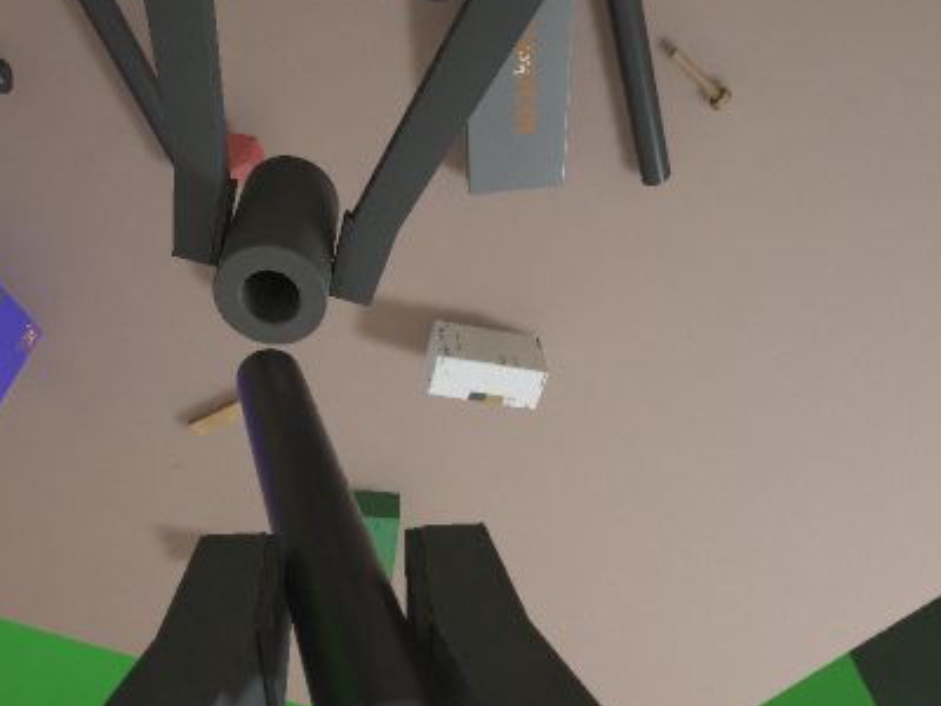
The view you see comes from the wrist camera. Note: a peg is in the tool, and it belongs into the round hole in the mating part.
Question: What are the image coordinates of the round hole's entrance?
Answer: [270, 298]
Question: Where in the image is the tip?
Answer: [269, 378]
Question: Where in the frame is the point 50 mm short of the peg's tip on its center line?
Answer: [316, 525]
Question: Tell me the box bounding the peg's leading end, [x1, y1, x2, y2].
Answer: [240, 351, 296, 403]
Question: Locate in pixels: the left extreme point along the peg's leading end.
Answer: [241, 373]
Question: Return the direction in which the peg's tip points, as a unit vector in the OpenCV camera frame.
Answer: [-0.26, -0.54, 0.80]
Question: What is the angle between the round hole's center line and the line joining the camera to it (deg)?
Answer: 33°
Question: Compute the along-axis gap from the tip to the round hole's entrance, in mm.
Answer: 28.7 mm
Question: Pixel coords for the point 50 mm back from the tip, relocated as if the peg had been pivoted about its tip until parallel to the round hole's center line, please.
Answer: [226, 591]
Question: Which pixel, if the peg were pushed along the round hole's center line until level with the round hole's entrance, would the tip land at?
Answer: [285, 295]
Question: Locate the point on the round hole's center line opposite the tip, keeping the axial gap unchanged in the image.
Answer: [252, 380]
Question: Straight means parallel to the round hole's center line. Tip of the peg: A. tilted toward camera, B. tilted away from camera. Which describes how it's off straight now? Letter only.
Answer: B
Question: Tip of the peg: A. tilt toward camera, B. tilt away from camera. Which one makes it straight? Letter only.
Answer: A
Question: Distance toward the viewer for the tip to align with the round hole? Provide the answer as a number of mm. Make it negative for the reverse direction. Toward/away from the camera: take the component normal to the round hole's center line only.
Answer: -1.5
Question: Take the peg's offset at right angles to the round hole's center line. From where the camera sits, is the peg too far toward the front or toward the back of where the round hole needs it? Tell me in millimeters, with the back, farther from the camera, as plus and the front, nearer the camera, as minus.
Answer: -1.5 mm
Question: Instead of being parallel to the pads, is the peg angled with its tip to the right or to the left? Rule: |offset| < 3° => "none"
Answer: left
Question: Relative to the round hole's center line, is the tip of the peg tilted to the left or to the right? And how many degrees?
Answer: left, 11°
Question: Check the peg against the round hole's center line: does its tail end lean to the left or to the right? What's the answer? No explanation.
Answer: right
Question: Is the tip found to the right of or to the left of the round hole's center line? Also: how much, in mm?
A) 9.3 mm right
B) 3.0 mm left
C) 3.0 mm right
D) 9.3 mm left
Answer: C
